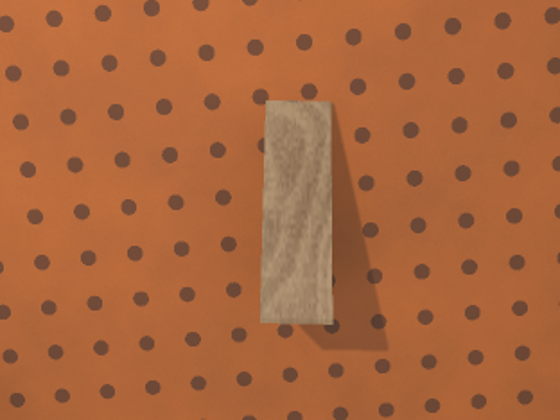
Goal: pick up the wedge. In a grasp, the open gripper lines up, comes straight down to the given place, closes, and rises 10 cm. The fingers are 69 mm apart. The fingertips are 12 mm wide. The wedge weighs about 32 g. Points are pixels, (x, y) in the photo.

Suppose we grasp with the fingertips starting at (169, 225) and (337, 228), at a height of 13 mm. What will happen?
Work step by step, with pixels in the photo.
Way in: clear.
The fingers overlap it by 20 mm from their tips.
Width at the pads: 26 mm
Once gripped, the pads press on it head-on.
Weight: about 32 g
Center of mass: (296, 231), 1 mm horizontally from the middle of where it's gripped
The pads can hold that.
Answer: It's held firmly, and lifts cleanly.
